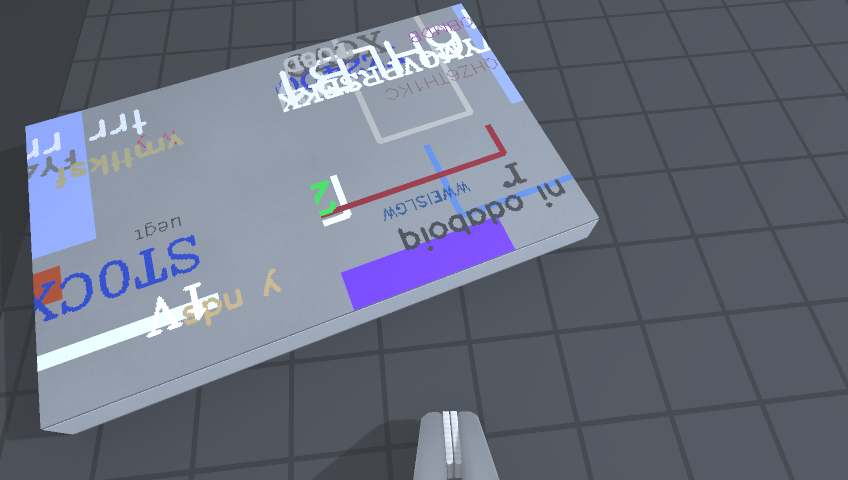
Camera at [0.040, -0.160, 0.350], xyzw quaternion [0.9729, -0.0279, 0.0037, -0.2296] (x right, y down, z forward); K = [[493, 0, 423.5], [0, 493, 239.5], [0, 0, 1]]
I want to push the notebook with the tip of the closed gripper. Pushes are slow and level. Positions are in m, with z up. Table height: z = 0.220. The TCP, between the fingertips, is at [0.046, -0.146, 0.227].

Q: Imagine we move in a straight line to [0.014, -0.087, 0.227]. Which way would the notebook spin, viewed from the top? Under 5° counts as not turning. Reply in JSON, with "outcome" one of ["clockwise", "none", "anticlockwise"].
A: {"outcome": "none"}
